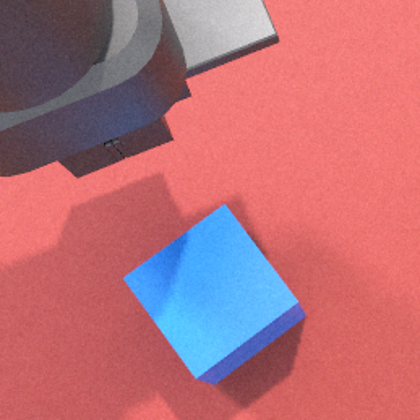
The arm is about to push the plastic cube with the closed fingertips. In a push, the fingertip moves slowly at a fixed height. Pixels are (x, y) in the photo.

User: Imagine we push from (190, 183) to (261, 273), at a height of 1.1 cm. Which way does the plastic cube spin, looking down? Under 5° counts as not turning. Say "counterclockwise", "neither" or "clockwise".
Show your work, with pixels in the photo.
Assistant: In the photo, it goes mostly down.
The center of mass is at (219, 298).
The push's line passes right of the center of mass.
Pushing down, right of the center of mass, turns it clockwise.
Answer: clockwise
